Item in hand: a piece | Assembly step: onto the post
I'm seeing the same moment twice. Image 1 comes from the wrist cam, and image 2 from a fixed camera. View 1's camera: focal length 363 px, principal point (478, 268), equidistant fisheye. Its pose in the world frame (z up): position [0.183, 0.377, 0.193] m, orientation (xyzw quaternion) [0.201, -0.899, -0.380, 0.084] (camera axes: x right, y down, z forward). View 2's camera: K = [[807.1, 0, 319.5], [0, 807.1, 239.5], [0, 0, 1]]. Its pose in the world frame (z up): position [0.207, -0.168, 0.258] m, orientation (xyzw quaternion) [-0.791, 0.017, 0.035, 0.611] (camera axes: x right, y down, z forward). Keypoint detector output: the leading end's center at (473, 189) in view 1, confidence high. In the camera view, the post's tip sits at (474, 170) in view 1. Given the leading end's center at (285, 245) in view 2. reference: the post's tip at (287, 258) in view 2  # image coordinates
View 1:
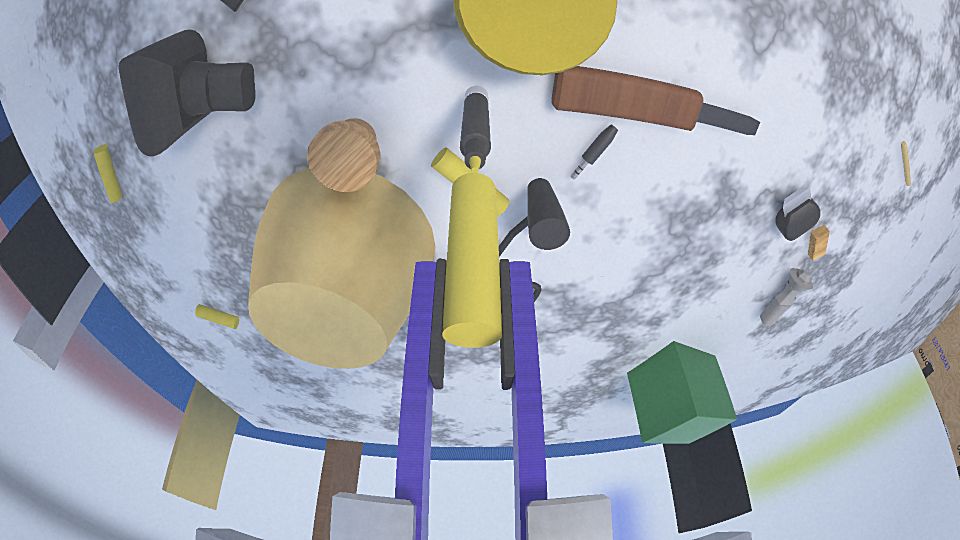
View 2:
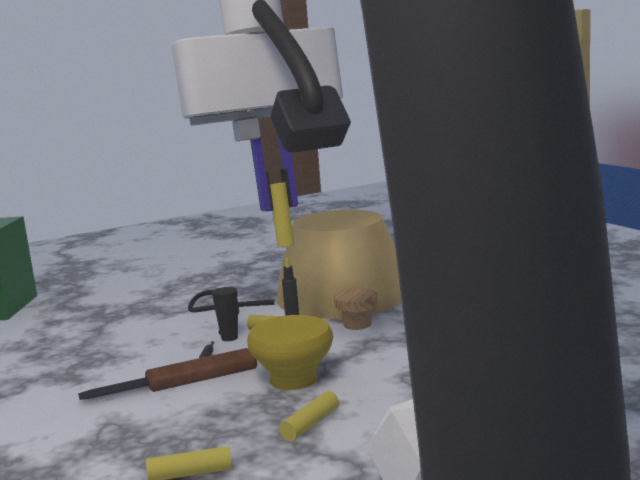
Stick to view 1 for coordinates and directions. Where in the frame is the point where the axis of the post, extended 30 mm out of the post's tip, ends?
(473, 229)

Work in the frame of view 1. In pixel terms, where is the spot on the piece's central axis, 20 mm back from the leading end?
(473, 239)

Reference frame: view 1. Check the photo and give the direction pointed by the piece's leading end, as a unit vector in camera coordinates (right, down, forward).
[0.00, -0.81, 0.59]

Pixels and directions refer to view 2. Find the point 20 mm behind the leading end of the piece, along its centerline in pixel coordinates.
(282, 220)

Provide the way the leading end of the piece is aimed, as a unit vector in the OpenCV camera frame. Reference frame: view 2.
[0.14, 0.98, 0.12]

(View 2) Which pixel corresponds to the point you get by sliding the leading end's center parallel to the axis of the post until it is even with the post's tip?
(287, 258)

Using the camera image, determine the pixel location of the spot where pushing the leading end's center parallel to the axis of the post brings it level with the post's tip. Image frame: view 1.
(474, 172)

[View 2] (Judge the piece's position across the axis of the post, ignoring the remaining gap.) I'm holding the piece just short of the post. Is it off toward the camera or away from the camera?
It's off away from the camera.

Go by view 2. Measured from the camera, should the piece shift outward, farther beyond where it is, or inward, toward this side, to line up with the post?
Inward

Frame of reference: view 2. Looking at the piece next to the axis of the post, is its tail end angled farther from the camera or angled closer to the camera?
Farther

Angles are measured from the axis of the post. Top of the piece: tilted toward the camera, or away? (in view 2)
Away

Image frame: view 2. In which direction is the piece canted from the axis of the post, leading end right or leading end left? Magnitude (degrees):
3 degrees right

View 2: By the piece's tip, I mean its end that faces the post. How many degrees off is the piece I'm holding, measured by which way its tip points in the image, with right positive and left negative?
3°
